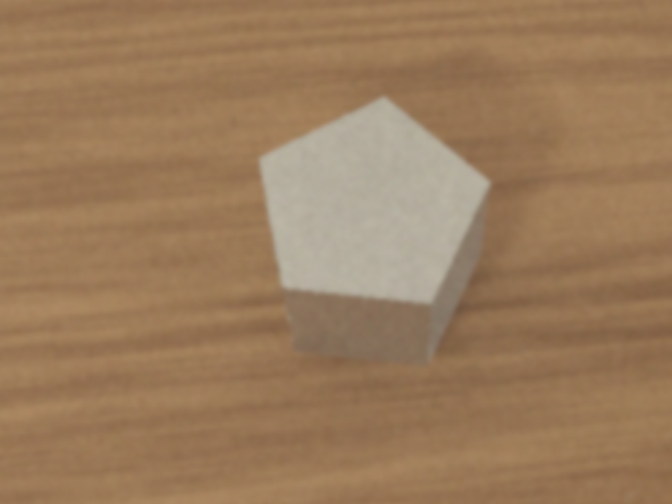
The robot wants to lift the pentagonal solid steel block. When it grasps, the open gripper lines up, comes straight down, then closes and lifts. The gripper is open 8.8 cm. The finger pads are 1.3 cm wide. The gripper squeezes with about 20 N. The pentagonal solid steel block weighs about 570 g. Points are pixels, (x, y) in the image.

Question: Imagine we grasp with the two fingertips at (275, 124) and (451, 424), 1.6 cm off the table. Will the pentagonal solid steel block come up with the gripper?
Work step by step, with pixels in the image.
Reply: Way in: clear.
The fingers overlap it by 2.4 cm from their tips.
Width at the pads: 4.9 cm
Once gripped, the pads press on it head-on.
Weight: about 570 g
Center of mass: (370, 240), 0.6 cm horizontally from the middle of where it's gripped
The pads can hold that.
Answer: Yes
